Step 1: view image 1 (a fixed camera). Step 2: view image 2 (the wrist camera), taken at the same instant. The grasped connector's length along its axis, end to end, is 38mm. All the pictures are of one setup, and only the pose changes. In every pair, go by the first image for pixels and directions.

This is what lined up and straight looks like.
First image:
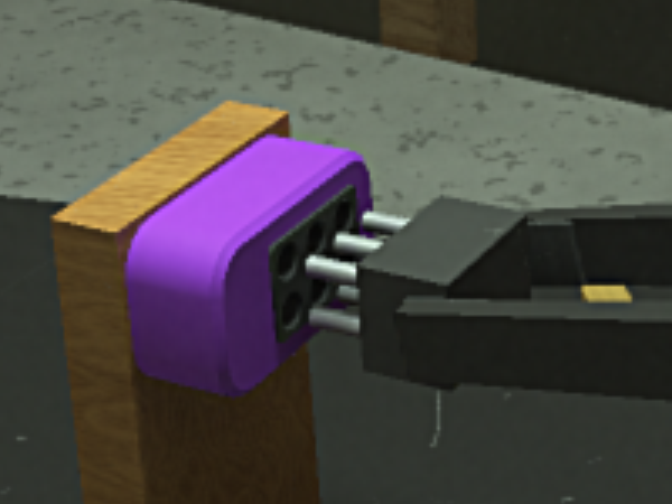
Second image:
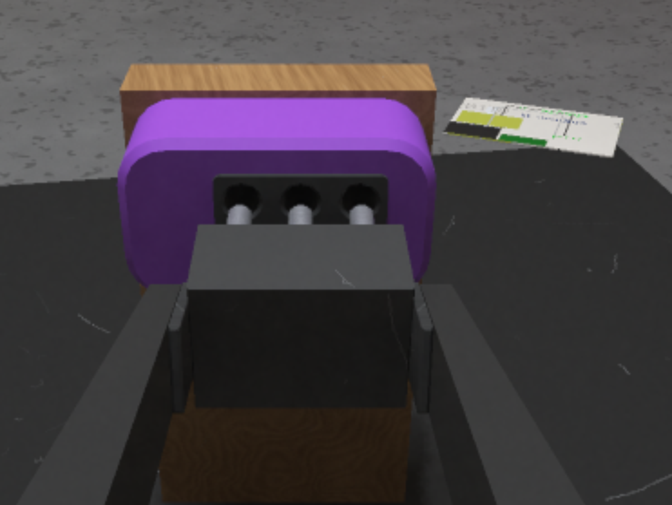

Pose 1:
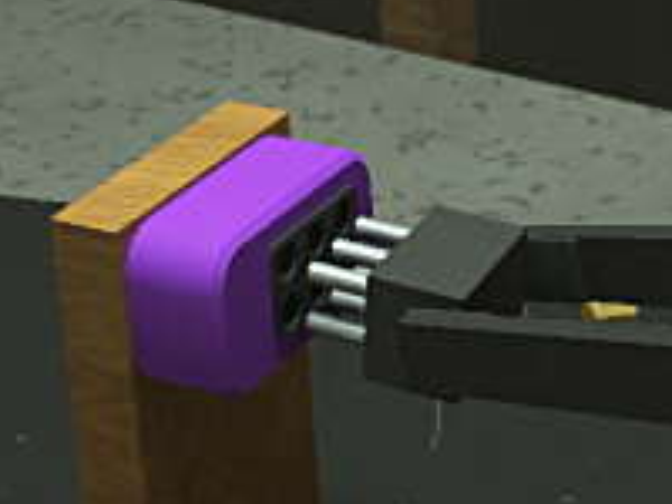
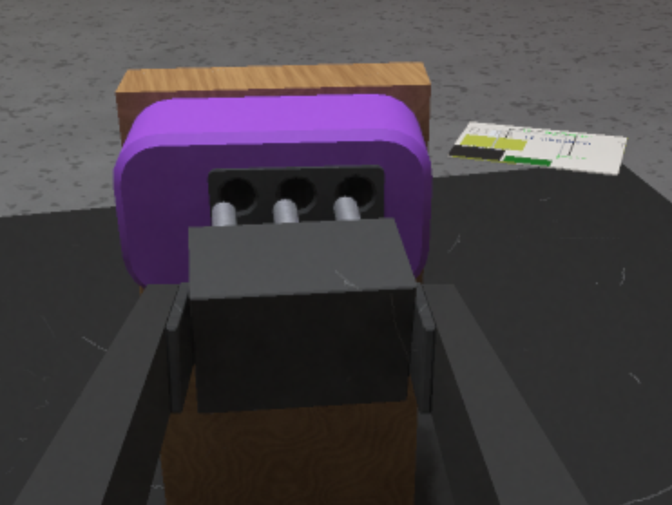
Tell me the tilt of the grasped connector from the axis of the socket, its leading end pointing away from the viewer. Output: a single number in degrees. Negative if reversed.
-8
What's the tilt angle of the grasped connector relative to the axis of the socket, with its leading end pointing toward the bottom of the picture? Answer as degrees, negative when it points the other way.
-2
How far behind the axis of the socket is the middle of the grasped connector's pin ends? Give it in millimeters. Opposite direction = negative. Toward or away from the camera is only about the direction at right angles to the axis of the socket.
-2.0
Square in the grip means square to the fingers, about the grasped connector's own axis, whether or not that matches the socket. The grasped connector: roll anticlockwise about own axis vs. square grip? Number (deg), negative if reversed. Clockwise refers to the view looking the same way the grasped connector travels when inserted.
0
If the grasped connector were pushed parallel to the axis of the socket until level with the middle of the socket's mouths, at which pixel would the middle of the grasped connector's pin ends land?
(312, 268)
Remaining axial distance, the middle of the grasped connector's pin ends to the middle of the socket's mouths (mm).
5.9 mm

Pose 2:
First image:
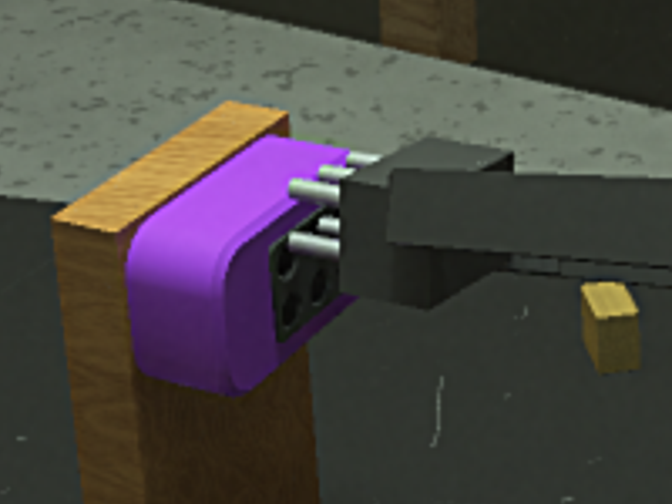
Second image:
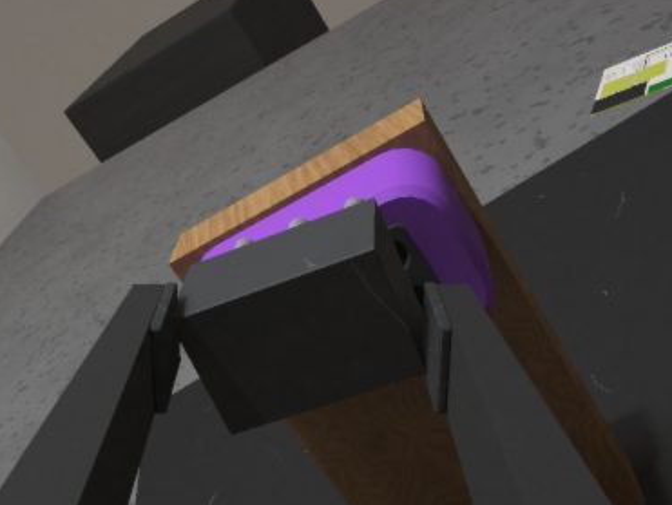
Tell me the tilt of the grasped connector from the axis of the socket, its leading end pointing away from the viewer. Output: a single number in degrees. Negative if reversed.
1
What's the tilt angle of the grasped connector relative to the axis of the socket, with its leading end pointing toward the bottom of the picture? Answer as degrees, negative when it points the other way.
1
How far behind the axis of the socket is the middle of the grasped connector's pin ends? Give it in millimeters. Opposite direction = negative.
-8.6
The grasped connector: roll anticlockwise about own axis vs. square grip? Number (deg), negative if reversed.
23
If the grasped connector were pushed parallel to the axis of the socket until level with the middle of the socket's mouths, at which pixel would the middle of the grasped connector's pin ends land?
(312, 198)
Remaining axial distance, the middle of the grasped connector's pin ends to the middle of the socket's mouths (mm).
2.9 mm
